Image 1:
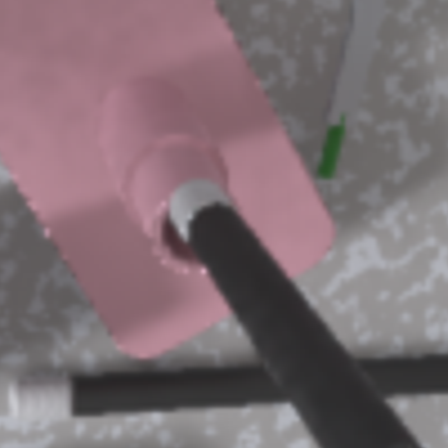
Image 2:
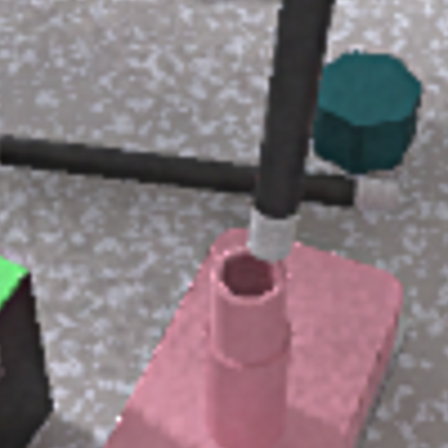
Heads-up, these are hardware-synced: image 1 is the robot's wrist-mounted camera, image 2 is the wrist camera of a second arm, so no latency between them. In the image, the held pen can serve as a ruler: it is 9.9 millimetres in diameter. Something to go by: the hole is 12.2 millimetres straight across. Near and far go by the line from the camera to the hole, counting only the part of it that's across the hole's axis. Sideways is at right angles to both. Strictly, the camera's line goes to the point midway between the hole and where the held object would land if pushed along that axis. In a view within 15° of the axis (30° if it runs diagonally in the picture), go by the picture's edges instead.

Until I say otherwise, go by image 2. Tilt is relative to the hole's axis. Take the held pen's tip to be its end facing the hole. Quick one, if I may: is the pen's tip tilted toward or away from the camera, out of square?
Toward
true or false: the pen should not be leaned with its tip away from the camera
false
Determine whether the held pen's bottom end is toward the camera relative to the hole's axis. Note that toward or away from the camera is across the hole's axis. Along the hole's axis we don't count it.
No
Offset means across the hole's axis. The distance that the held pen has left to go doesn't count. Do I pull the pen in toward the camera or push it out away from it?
Pull it in toward the camera, 5.1 mm.
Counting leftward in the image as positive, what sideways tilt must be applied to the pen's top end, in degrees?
4°
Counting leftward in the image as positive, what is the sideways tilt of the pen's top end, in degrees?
-4°
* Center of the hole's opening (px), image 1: (197, 230)
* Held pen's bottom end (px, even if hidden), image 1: (196, 204)
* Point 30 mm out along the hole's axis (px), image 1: (234, 305)
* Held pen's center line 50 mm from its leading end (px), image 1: (273, 312)
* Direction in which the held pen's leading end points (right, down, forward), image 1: [-0.23, -0.18, 0.96]
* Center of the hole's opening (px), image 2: (249, 274)
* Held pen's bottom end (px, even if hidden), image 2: (269, 247)
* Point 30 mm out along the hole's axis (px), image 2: (252, 180)
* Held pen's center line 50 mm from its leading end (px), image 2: (296, 72)
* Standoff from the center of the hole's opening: 3.4 mm
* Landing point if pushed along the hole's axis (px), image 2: (268, 257)
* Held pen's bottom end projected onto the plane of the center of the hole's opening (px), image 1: (192, 197)
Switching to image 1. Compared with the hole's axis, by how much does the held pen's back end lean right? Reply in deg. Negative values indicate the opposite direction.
3
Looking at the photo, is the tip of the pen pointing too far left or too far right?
It's pointing too far left.
